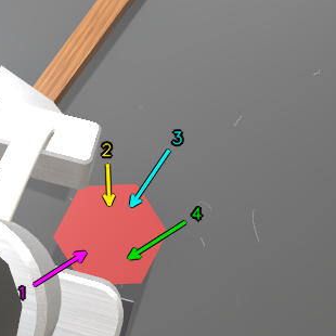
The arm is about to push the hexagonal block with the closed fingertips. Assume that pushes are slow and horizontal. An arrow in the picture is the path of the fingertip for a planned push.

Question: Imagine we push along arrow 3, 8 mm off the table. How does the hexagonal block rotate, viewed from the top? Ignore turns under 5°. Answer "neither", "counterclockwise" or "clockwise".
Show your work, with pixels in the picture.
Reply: The push goes from (168, 151) to (131, 205).
In the picture, it goes mostly down.
The center of mass is at (110, 235).
The push's line passes through the center of mass.
Pushing down, through the center of mass, slides it with almost no turn.
Answer: neither
